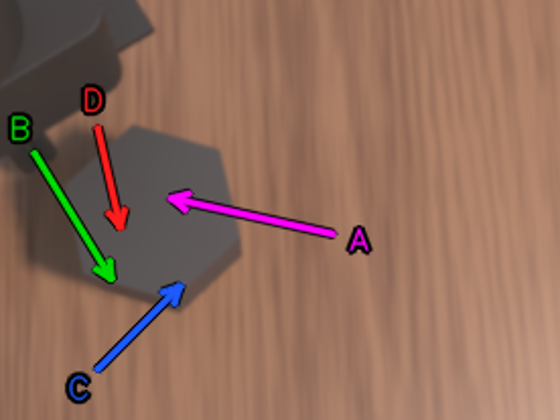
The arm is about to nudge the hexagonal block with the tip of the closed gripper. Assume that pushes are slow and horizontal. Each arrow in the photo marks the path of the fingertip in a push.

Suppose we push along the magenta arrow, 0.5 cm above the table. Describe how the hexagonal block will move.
It slides, and turns counterclockwise by about 20° (seen from above).
